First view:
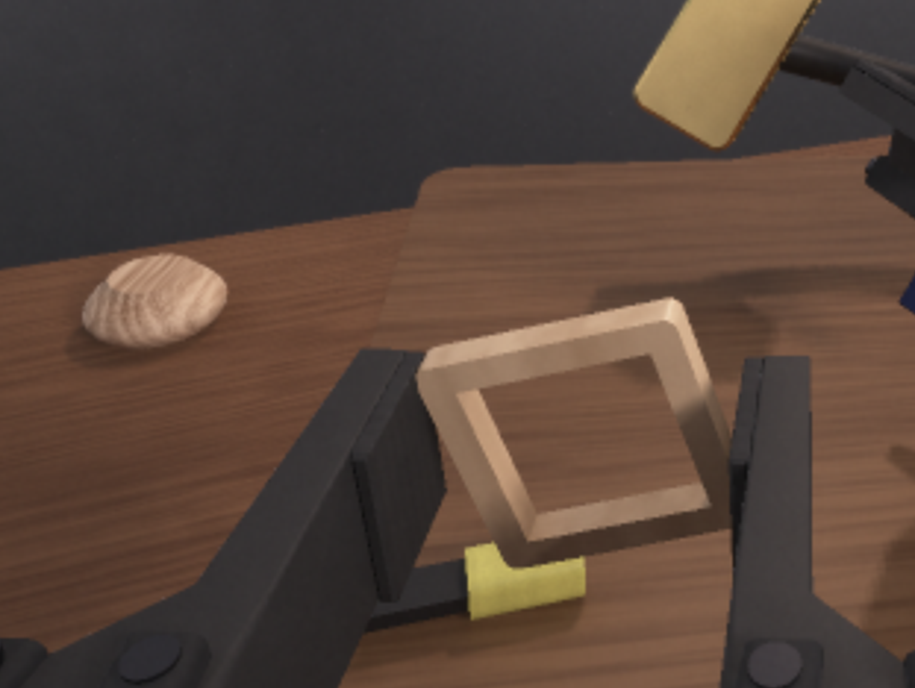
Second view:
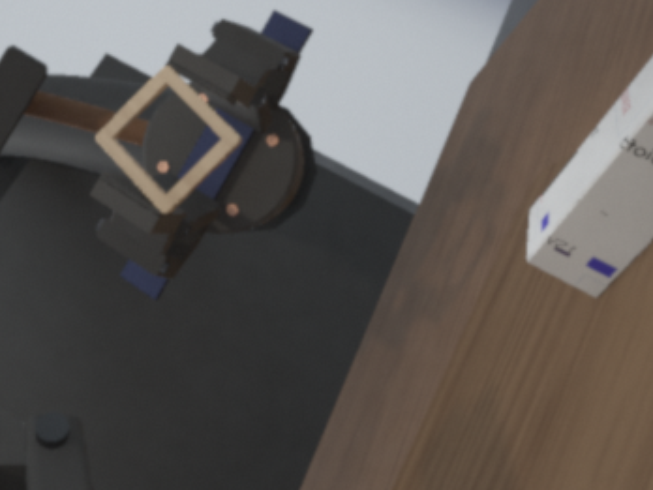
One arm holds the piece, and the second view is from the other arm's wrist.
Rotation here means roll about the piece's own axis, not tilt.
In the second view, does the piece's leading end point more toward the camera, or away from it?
toward
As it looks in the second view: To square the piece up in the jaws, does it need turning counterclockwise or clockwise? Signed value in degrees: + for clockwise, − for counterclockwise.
-15
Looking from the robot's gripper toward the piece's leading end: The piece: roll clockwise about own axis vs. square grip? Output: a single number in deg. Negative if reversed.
-15
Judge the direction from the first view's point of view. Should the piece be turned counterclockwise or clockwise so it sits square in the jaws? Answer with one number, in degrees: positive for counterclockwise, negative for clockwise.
-15
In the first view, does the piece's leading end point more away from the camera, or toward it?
away
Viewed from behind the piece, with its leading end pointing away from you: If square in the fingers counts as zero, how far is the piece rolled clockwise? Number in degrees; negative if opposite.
-15
